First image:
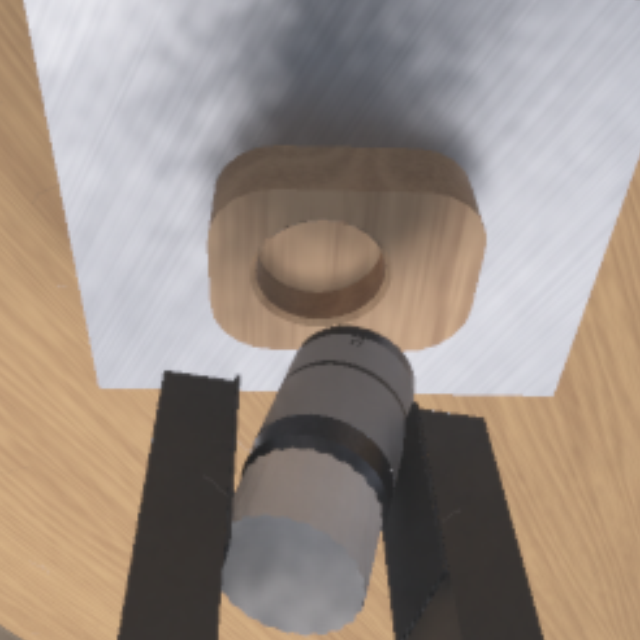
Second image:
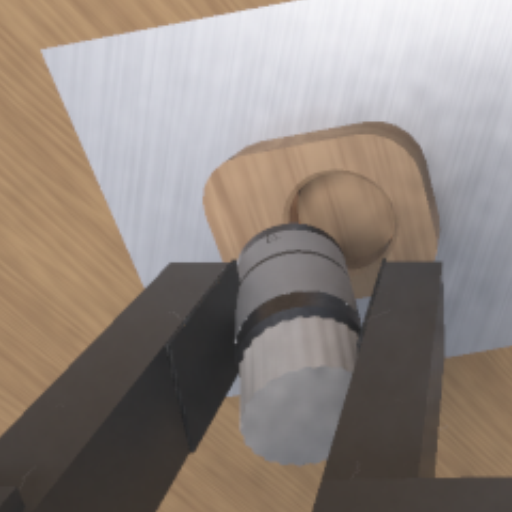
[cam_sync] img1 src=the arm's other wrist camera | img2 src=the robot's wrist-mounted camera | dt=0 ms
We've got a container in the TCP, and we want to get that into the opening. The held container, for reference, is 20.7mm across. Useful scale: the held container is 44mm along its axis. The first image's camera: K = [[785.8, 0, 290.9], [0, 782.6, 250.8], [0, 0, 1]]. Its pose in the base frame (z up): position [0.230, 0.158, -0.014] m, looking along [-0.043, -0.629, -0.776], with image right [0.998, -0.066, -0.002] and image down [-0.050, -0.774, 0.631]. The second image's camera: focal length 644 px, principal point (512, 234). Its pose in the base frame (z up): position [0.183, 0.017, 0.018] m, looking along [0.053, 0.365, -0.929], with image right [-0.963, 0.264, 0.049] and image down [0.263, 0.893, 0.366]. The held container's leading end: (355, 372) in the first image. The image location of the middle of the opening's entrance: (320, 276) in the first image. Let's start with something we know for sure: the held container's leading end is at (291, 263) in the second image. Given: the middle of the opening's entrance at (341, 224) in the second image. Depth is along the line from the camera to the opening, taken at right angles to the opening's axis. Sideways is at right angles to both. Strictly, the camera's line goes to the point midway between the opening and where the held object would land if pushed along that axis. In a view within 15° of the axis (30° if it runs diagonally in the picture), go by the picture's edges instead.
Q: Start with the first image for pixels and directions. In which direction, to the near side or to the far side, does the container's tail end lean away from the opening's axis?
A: near side

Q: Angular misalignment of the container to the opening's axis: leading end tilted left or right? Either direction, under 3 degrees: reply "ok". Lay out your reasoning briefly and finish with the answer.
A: Leading end at (355, 372)
30 mm back along its center line: (313, 495)
If it were straight, that would be at (368, 533)
The difference has a component of 52.7 px left
At about 7.29 px/mm, that's 52.7 / 7.29 = 7.2 mm
Its tail end leans asin(7.2 / 30) = 14° that way, so its leading end points right
So: right

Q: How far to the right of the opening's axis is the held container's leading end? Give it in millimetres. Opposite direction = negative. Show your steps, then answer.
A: Leading end at (355, 372), opening at (320, 276)
Gap along the axis ≈ 23.1 mm
Pushed straight in, it lands at (347, 282)
Its miss has a component of 26.7 px right
Scale that way ≈ 5.24 px/mm
Offset = 26.7 / 5.24 = 5.1 mm
So: +5.1

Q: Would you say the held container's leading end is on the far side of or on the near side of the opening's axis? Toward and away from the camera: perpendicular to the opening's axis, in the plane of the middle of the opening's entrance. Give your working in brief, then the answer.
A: The first image: leading end at (355, 372), opening at (320, 276)
The second image: leading end at (291, 263), opening at (341, 224)
Let g be the gap along the axis, d the offset away from the first image's camera, and s the offset to the right in the first image
s ≈ 5.1 mm
In the first image it looks 16.5 mm out along the axis: 0.66 g + 0.75 d - 0.02 s = 16.5
In the second image it looks 11.6 mm out along the axis: 0.4 g - 0.61 d + 0.68 s = 11.6
Solving: g = 23.1 mm, d = 1.8 mm
So: far side
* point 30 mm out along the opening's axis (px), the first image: (325, 398)
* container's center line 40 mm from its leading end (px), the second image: (309, 398)
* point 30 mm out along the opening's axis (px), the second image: (310, 278)
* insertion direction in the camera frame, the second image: [-0.05, -0.37, 0.93]
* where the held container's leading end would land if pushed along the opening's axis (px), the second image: (317, 223)
